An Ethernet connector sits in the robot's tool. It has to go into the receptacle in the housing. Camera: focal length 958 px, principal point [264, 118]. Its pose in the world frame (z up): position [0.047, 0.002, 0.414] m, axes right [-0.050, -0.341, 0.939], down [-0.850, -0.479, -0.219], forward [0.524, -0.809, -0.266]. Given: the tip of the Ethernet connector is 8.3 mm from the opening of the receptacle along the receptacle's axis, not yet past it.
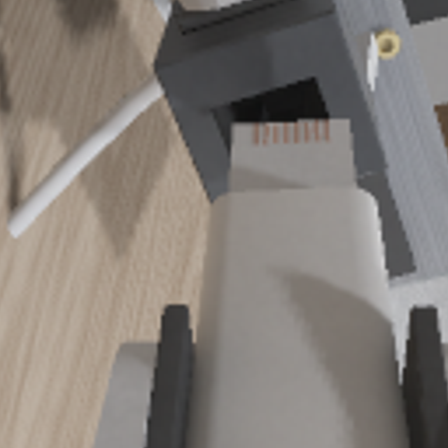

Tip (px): [293, 147]
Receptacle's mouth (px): [273, 120]
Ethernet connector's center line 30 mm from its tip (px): [297, 374]
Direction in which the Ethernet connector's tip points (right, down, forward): [0.01, -0.55, 0.84]
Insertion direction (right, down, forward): [0.02, -0.43, 0.90]
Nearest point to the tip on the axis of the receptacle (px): [272, 154]
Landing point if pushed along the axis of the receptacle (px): [292, 113]

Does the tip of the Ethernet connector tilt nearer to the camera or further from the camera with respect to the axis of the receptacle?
Nearer

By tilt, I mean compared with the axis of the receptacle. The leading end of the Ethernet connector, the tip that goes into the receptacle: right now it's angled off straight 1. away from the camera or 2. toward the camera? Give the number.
2

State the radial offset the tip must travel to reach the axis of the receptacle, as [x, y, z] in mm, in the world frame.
[-0.3, 0.0, -2.2]

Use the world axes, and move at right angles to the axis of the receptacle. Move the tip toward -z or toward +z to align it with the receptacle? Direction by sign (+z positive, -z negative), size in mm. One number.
-2.2

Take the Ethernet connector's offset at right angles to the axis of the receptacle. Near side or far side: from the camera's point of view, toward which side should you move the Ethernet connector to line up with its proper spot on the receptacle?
Far side

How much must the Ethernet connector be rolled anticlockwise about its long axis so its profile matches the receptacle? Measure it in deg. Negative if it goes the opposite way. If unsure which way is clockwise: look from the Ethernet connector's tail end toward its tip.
+15

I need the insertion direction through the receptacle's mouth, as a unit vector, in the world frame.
[0.84, -0.53, -0.13]
